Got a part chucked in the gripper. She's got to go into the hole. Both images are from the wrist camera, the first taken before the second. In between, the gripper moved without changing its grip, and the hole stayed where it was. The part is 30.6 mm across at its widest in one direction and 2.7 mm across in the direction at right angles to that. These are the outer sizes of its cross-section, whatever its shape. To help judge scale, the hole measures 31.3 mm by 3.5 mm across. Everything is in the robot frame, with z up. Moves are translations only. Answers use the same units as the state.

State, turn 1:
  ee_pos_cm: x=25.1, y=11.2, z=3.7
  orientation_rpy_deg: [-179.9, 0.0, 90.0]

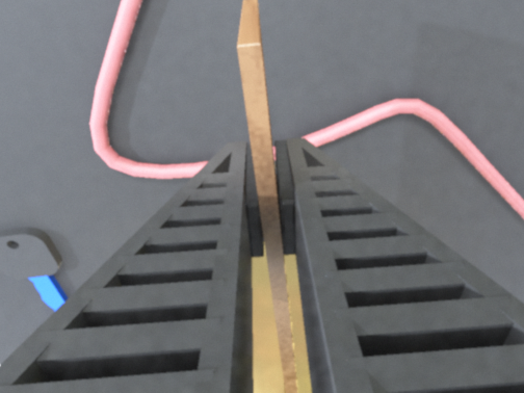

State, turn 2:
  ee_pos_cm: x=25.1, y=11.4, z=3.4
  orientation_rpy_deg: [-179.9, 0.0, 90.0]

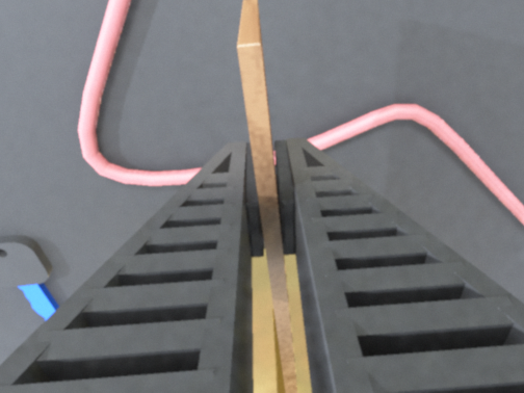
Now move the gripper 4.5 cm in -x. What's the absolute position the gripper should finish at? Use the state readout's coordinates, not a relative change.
x=20.6, y=11.4, z=3.4
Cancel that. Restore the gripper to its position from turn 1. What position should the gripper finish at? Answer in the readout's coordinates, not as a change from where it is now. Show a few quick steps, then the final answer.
Now at x=25.1, y=11.4, z=3.4
Move by x=0.0, y=-0.2, z=0.3
x: 25.1 + 0.0 = 25.1
y: 11.4 - 0.2 = 11.2
z: 3.4 + 0.3 = 3.7
=> x=25.1, y=11.2, z=3.7
